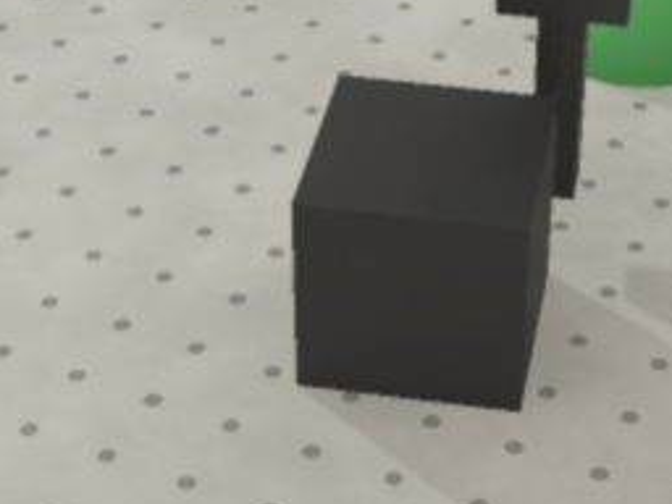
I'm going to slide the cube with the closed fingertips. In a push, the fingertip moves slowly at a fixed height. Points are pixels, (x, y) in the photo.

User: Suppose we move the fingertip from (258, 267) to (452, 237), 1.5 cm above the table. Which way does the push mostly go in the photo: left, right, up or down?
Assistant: right

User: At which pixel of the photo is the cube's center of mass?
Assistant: (428, 240)

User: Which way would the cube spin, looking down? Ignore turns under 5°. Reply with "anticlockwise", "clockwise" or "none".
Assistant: clockwise
